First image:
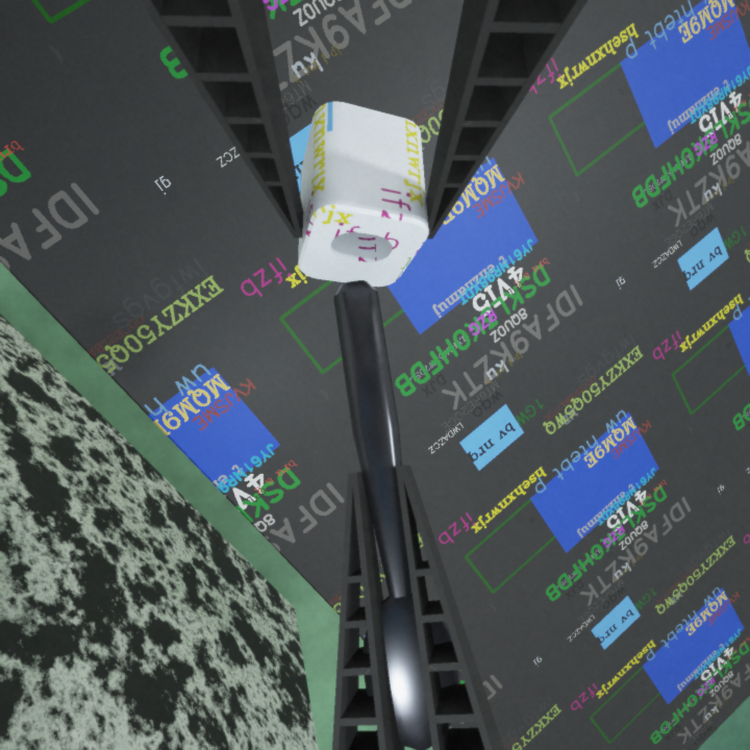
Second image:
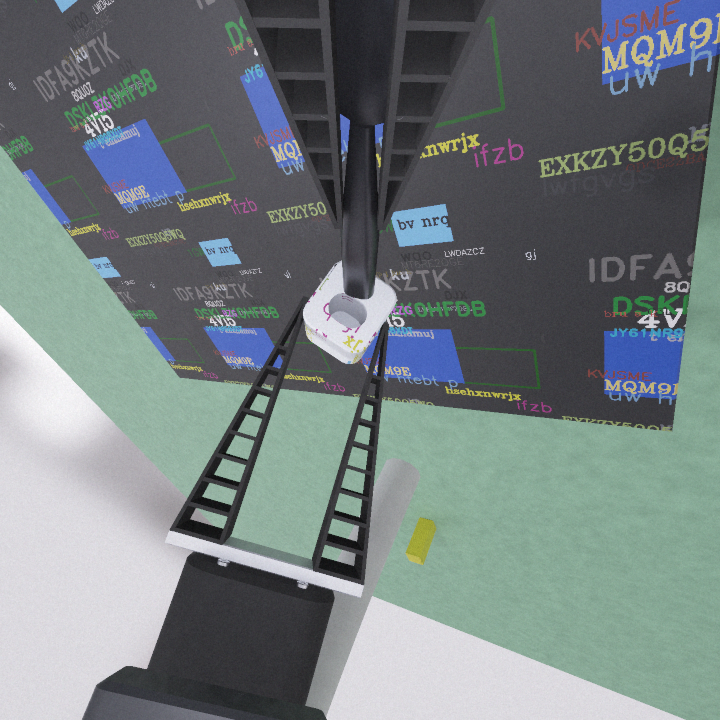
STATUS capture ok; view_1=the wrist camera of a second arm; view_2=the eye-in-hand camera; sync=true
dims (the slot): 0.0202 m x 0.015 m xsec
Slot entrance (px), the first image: (361, 248)
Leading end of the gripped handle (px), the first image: (354, 284)
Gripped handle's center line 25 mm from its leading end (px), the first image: (365, 357)
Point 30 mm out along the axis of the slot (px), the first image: (363, 332)
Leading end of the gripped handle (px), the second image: (358, 293)
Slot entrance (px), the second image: (347, 310)
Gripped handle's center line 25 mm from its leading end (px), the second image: (359, 265)
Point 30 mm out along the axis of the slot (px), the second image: (351, 292)
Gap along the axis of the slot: 9 mm
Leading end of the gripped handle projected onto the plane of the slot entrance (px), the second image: (357, 298)
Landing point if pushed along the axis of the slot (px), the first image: (353, 260)
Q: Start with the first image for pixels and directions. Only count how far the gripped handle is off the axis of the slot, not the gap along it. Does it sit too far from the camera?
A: Yes.
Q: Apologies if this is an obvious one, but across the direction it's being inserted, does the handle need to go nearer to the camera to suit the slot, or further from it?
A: nearer
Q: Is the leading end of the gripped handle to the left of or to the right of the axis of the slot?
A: Left
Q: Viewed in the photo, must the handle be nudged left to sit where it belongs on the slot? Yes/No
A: No
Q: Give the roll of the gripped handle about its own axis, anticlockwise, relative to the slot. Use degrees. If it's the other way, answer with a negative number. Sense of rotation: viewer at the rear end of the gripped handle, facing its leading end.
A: +18
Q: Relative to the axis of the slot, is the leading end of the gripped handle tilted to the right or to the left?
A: Left
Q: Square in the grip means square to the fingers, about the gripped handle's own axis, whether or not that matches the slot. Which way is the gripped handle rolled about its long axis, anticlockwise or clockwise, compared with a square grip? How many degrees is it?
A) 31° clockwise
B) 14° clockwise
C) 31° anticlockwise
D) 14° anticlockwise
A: B
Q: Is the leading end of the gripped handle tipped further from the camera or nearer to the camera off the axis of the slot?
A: Nearer
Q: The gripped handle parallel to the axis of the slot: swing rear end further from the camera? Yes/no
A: No
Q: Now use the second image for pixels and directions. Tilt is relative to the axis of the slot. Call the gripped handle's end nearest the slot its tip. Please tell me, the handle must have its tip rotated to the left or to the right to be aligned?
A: To the left.
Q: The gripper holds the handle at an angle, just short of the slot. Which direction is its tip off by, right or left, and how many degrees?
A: Right, 7 degrees
